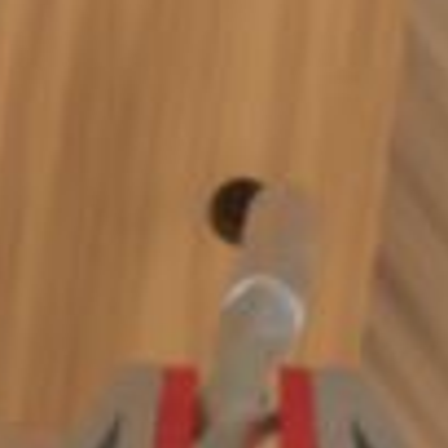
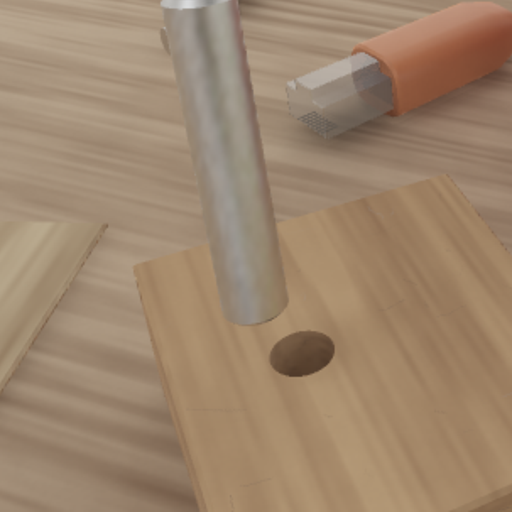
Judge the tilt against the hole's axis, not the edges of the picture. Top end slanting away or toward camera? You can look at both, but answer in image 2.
away
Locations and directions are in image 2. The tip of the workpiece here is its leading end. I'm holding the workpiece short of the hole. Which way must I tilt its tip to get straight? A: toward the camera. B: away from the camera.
B
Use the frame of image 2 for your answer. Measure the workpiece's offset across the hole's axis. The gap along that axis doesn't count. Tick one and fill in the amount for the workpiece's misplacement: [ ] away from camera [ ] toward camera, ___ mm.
Toward camera, 1.8 mm
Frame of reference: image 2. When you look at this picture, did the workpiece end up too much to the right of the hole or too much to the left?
left
